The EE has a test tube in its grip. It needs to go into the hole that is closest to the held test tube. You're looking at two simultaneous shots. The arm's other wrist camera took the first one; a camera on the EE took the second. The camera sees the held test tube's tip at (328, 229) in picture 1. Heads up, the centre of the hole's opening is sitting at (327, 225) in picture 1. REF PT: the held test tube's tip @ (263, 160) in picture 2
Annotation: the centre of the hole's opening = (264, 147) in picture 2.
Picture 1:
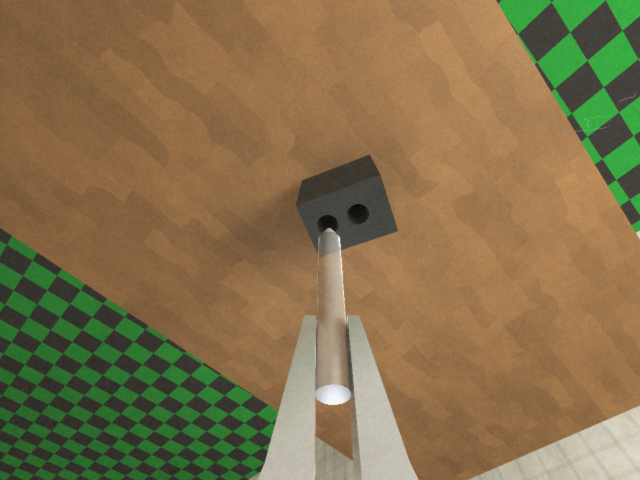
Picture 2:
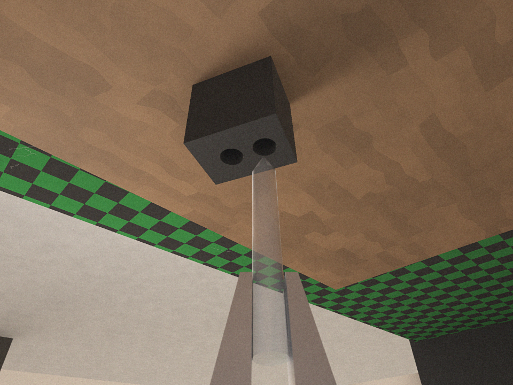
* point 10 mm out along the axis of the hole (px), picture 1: (327, 232)
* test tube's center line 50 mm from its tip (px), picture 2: (266, 236)
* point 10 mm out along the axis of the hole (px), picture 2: (265, 160)
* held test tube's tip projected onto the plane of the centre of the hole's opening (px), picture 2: (263, 148)
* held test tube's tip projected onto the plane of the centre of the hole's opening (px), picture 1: (328, 223)
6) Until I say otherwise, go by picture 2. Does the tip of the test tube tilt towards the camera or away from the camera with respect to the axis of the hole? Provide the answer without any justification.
away
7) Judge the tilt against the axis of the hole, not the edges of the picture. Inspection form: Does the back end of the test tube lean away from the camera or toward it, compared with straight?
The back end leans 8° toward the camera.
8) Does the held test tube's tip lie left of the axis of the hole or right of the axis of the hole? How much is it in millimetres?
left, 0.8 mm
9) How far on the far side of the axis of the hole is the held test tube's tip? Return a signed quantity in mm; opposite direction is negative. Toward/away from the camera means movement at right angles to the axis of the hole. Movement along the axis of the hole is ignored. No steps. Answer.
+0.8
